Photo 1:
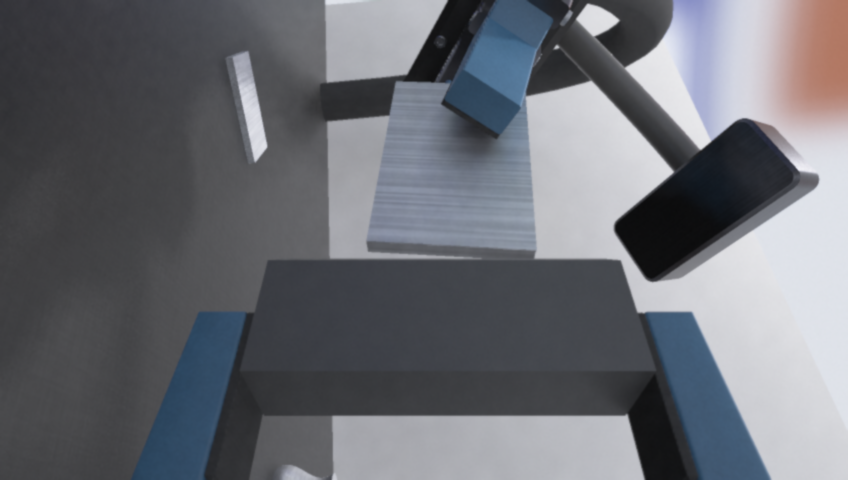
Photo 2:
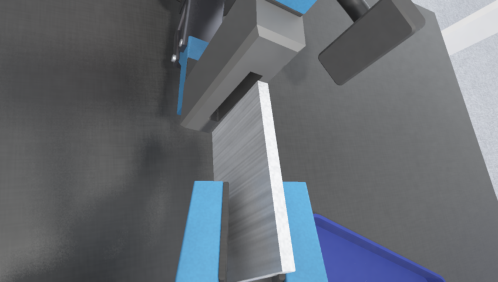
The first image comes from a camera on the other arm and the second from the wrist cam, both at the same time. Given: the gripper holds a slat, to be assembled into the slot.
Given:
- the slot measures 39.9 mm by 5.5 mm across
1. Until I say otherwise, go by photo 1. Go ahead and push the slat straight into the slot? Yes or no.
No. Tilt the slat's tail end 5° left and 3° to the far side, pivoting on its leading end. Shift the slat 3.7 mm left. Then guide it straight in.
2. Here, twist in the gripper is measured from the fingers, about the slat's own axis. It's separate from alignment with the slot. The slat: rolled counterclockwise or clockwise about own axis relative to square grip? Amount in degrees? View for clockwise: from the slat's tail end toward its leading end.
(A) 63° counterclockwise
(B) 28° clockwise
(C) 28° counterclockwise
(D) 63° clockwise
B
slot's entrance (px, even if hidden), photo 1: [434, 276]
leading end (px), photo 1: [450, 251]
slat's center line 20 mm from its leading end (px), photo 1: [454, 189]
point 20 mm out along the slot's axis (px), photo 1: [433, 211]
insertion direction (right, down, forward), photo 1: [0.00, 0.75, -0.66]
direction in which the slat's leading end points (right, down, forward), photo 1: [-0.08, 0.78, -0.63]
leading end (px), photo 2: [236, 110]
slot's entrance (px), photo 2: [232, 99]
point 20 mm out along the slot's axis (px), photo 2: [231, 143]
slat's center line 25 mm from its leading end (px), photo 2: [241, 168]
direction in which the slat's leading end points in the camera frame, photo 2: [-0.09, -0.88, 0.47]
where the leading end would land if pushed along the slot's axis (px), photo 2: [236, 95]
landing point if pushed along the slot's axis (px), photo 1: [451, 275]
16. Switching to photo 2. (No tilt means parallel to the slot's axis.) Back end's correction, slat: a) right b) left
b
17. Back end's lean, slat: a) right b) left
a
